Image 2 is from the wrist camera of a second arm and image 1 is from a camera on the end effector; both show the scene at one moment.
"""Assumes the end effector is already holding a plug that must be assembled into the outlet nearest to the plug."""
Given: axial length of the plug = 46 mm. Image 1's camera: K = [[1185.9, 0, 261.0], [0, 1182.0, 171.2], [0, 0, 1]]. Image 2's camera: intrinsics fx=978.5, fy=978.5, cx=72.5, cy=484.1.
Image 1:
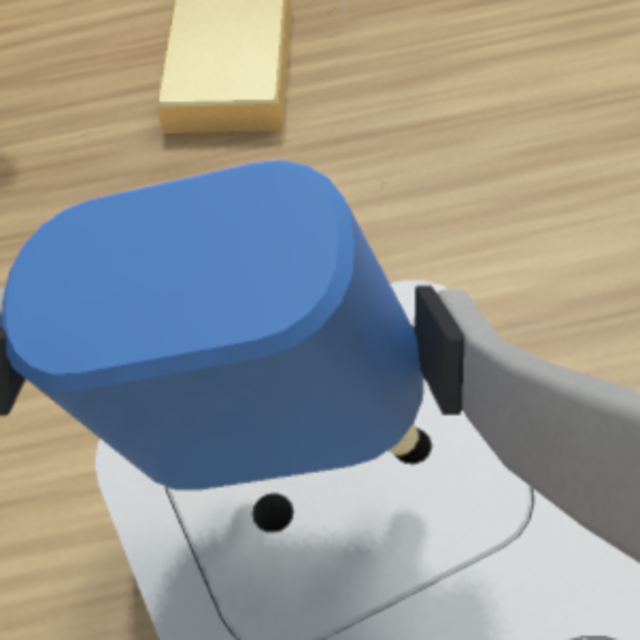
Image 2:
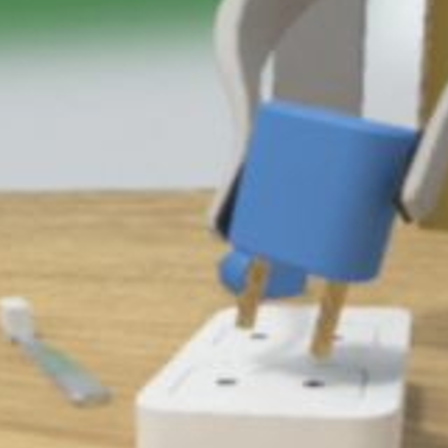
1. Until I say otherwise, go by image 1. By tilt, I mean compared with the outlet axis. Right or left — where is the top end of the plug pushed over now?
It is pushed over to the left.
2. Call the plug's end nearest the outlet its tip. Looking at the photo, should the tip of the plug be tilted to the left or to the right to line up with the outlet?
To the left.
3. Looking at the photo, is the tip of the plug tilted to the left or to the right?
To the right.
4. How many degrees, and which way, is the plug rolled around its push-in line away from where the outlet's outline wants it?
23° clockwise.
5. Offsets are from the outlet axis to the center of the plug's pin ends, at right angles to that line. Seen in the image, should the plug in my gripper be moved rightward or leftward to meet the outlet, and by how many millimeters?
Rightward, 2 mm
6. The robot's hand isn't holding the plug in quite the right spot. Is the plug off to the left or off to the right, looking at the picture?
It's off to the left.
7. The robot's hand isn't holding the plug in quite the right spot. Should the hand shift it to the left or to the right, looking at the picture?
It should shift it to the right.
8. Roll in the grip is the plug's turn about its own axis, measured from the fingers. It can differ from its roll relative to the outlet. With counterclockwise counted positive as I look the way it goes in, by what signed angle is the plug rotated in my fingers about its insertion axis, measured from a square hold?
2°
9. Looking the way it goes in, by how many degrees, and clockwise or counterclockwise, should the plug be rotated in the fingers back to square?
It should be rotated 2° clockwise back to square.
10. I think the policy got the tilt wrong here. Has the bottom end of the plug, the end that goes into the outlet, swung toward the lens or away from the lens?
away
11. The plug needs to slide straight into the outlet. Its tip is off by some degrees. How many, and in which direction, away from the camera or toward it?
4 degrees, away from the camera.
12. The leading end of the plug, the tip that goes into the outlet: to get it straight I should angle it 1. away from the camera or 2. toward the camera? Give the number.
2
